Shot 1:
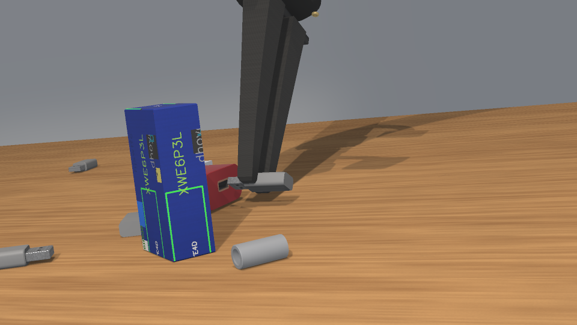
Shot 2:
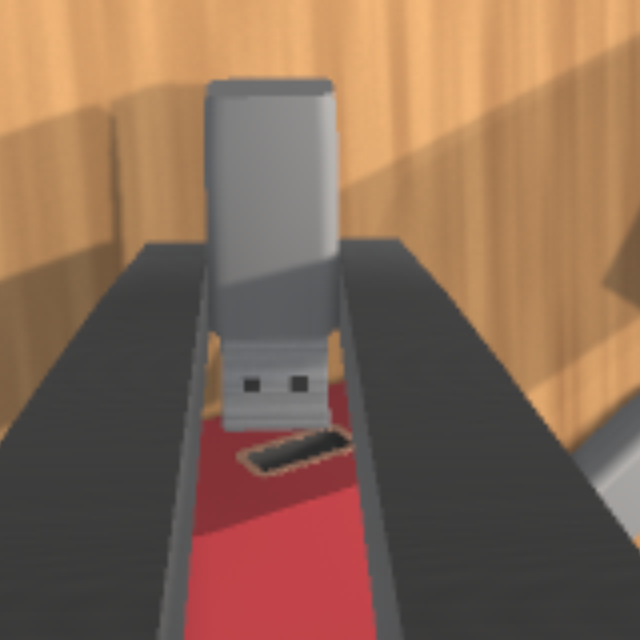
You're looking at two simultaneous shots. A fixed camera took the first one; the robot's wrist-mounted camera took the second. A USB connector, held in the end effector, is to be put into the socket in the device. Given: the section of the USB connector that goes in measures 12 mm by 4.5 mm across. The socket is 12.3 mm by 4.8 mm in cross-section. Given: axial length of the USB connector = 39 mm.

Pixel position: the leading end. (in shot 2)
(276, 422)
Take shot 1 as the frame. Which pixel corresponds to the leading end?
(231, 183)
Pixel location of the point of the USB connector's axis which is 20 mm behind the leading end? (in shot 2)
(272, 256)
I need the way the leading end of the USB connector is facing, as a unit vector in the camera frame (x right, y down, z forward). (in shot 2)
[0.02, 0.98, 0.20]
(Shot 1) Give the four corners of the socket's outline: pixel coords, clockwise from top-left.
(218, 183), (227, 179), (228, 186), (219, 190)
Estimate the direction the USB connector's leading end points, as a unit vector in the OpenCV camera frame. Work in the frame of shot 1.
[-0.91, 0.04, 0.41]
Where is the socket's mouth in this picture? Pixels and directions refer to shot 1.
(223, 184)
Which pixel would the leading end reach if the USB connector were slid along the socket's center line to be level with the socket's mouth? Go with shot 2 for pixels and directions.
(276, 457)
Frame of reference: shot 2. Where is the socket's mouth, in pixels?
(299, 449)
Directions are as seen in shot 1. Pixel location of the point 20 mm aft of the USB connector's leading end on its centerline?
(260, 182)
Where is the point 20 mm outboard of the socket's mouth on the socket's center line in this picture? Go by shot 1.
(251, 183)
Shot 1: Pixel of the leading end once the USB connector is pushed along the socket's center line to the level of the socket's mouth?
(225, 183)
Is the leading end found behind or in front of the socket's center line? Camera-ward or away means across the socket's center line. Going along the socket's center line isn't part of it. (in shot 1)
Behind
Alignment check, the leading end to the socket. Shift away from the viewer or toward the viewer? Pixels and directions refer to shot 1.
Toward
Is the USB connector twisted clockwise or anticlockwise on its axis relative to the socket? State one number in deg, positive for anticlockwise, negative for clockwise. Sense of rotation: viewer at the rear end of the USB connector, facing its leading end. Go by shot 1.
-30
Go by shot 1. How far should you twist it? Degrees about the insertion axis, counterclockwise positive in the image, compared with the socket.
+30
